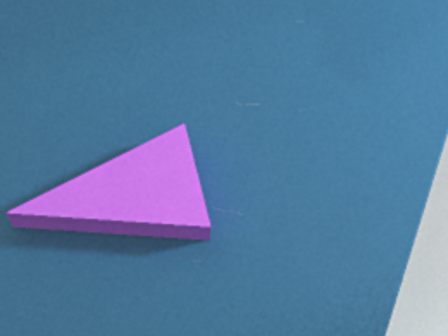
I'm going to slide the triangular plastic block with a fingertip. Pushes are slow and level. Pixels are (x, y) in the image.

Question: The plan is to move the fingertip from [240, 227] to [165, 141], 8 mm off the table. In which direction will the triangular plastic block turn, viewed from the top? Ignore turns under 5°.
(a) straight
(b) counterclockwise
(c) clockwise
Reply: b
